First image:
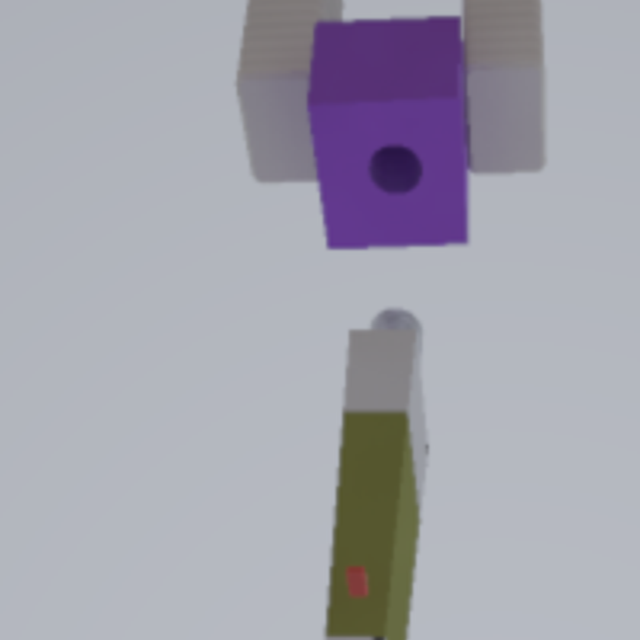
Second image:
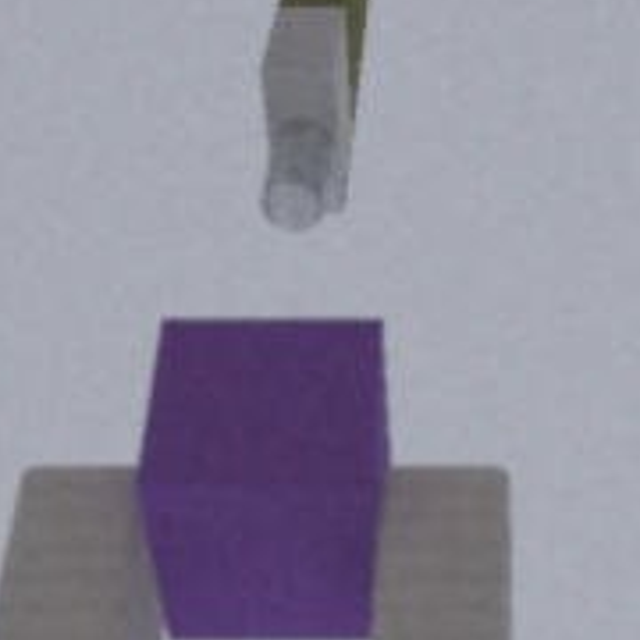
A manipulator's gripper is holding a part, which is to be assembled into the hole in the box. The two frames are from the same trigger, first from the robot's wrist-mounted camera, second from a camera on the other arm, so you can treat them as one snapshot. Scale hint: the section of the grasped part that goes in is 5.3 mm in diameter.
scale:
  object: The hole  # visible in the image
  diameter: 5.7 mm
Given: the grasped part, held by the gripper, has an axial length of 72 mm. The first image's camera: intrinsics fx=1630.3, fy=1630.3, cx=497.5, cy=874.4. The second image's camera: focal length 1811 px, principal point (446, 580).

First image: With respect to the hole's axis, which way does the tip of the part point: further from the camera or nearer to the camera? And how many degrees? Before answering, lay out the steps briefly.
Tip at (396, 329)
30 mm back along its center line: (374, 554)
If it were straight, that would be at (388, 544)
The difference has a component of 10.9 px further from the camera
At about 8.24 px/mm, that's 10.9 / 8.24 = 1.3 mm
Its rear end leans asin(1.3 / 30) = 2° that way, so its tip points nearer to the camera
So: Nearer, 2 deg
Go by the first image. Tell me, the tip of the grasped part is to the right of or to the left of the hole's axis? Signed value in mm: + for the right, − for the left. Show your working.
Tip at (396, 329), hole at (395, 169)
Gap along the axis ≈ 23.8 mm
Pushed straight in, it lands at (401, 188)
Its miss has a component of 7.1 px to the right
Scale that way ≈ 9.42 px/mm
Offset = 7.1 / 9.42 = 0.8 mm
So: 0.8
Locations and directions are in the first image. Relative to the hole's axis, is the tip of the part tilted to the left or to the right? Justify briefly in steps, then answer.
Tip at (396, 329)
30 mm back along its center line: (374, 554)
If it were straight, that would be at (388, 544)
The difference has a component of 13.0 px to the left
At about 11.32 px/mm, that's 13.0 / 11.32 = 1.1 mm
Its rear end leans asin(1.1 / 30) = 2° that way, so its tip points to the right
So: Right
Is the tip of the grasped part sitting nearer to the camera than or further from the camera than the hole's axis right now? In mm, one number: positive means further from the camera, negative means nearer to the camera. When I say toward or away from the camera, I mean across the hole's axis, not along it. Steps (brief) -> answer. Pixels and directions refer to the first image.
The first image: tip at (396, 329), hole at (395, 169)
The second image: tip at (291, 208), hole at (274, 393)
Let g be the gap along the axis, d the offset away from the first image's camera, and s the offset to the right in the first image
s ≈ 0.8 mm
In the first image it looks 14.5 mm out along the axis: 0.53 g + 0.85 d = 14.5
In the second image it looks 15.4 mm out along the axis: 0.72 g - 0.67 d - 0.2 s = 15.4
Solving: g = 23.7 mm, d = 2.3 mm
So: 2.3
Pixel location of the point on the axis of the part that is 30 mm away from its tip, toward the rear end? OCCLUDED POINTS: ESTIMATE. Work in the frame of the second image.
(328, 10)
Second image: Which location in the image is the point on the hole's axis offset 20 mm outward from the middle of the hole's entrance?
(292, 216)
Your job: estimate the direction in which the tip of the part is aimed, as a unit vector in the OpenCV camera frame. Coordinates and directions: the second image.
[-0.06, 0.75, -0.65]
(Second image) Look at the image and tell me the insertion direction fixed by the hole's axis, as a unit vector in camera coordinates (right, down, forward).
[-0.01, 0.78, -0.63]
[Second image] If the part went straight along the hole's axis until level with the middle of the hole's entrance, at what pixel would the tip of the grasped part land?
(270, 414)
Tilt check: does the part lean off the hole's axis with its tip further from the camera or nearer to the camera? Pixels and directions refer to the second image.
Nearer
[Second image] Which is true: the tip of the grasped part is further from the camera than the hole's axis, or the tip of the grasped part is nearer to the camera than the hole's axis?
Further
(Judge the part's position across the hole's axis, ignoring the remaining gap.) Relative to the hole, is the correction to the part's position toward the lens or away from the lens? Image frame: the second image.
Toward the lens
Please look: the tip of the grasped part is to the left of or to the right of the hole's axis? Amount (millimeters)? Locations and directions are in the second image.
Left, 0.1 mm
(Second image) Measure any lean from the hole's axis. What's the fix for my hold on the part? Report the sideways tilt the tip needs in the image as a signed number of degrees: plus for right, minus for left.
3°
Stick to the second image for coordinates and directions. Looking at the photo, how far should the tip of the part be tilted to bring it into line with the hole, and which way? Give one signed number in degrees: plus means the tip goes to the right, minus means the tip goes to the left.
3°
